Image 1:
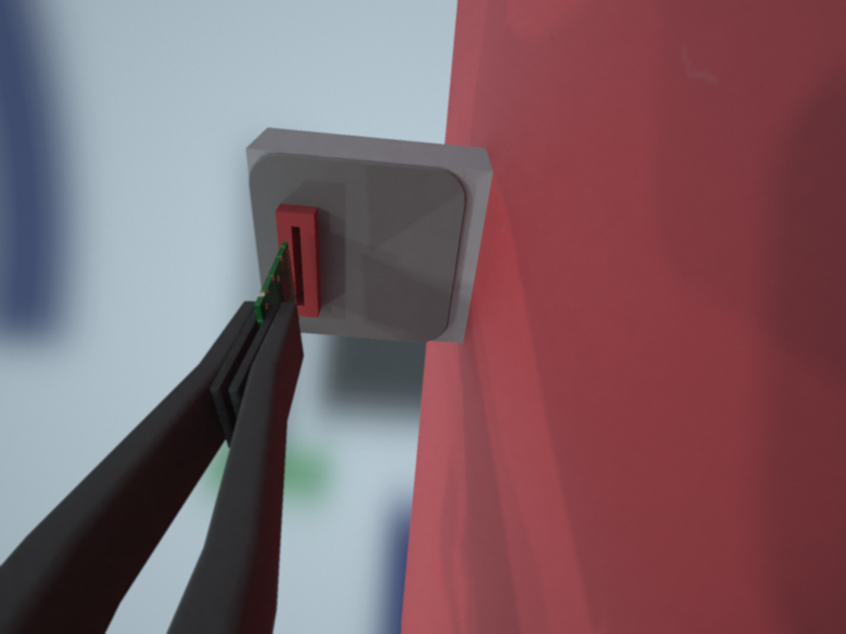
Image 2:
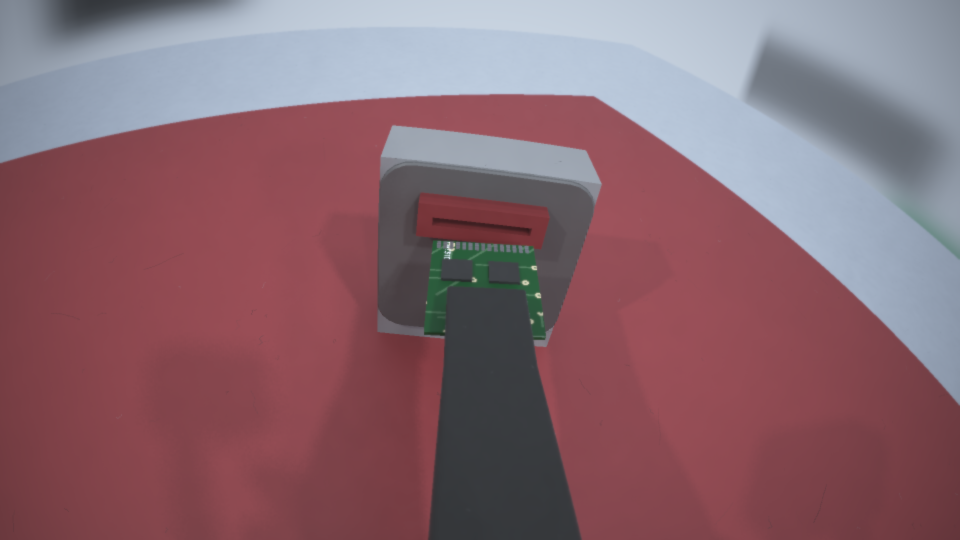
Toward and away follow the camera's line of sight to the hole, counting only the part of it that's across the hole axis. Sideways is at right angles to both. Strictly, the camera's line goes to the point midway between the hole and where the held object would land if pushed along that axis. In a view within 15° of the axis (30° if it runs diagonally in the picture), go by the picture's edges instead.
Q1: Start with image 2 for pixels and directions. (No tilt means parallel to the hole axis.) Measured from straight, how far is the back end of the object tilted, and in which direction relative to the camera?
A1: 2.2°, away from the camera

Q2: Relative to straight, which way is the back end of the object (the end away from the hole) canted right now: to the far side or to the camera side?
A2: Far side

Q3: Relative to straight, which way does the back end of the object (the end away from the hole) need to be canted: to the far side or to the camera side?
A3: Camera side

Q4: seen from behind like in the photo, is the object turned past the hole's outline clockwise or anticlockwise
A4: anticlockwise
